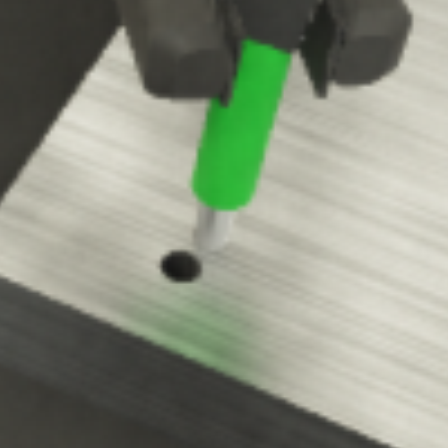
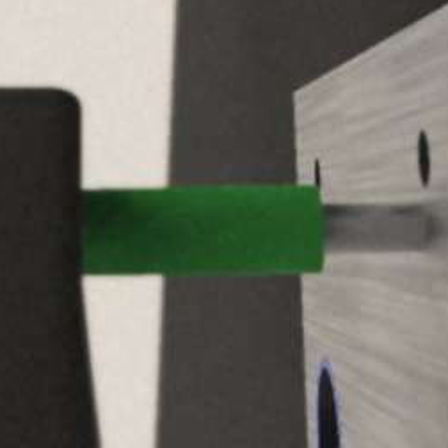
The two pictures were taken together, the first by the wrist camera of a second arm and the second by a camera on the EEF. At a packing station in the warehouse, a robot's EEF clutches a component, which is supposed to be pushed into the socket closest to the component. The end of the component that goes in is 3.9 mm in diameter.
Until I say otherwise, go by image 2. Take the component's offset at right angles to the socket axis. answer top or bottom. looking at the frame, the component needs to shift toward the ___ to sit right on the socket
top
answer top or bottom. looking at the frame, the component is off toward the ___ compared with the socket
bottom
